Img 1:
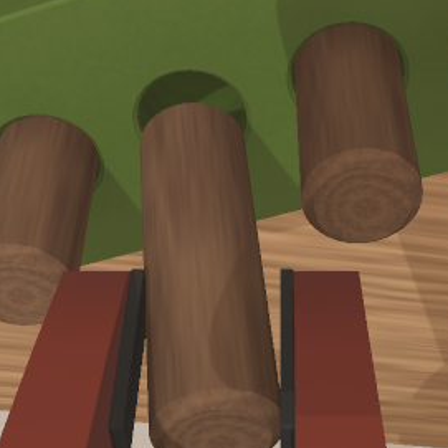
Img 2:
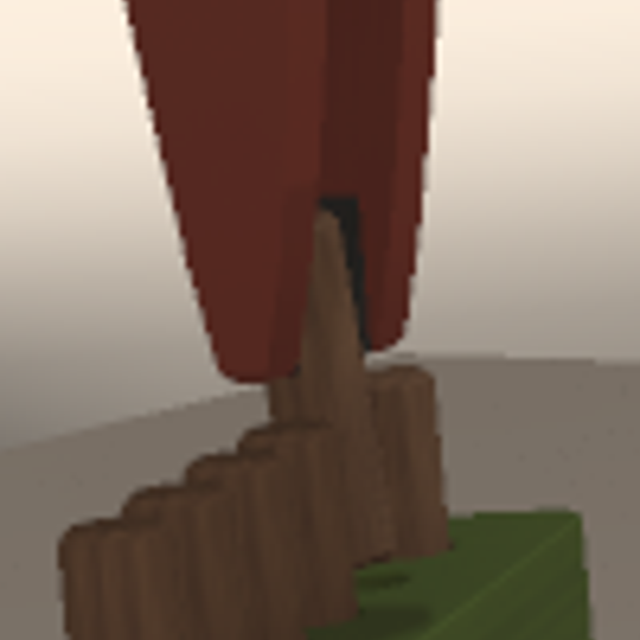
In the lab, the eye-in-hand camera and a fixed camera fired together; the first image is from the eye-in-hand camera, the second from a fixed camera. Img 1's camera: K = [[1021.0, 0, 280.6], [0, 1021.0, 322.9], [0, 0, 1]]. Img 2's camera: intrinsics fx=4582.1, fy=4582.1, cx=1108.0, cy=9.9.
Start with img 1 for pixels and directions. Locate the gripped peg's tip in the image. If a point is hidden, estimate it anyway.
[191, 139]

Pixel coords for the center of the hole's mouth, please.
[192, 121]

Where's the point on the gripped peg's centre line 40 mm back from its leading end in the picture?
[216, 424]

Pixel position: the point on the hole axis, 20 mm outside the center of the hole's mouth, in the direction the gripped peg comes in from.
[184, 238]

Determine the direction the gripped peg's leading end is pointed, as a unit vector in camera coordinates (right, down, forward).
[-0.11, -0.74, 0.66]

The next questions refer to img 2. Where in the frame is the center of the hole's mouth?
[355, 582]

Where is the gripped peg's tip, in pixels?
[348, 562]

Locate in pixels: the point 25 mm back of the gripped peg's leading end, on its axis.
[311, 358]

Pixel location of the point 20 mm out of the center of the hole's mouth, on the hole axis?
[339, 415]

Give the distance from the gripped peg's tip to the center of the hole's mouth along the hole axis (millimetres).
2.4 mm

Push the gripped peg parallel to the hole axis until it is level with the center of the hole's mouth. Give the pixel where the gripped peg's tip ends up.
[350, 582]

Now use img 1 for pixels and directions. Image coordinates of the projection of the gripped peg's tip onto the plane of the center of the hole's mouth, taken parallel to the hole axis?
[192, 127]

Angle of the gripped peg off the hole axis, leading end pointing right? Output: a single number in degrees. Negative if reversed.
-6

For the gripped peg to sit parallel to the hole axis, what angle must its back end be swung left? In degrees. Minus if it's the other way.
6

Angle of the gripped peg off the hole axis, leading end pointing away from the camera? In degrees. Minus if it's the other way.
-1

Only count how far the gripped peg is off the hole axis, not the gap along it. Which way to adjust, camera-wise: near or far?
Near.

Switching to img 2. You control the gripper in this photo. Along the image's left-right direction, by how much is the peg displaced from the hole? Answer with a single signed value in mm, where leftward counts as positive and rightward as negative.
+0.6 mm

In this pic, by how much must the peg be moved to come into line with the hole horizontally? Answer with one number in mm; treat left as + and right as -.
-0.6 mm

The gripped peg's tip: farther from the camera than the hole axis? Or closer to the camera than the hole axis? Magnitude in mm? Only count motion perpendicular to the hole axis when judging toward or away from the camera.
Farther, 0.5 mm

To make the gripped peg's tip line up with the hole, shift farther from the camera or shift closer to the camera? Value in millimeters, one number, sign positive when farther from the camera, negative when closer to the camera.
-0.5
